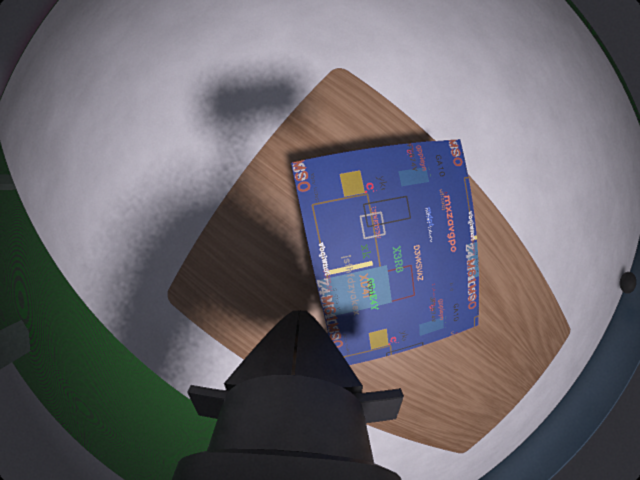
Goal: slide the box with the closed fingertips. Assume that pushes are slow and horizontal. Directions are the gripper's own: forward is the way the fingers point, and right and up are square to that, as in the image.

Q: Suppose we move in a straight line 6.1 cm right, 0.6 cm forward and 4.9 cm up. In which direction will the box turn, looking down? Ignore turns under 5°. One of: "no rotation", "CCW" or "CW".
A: no rotation
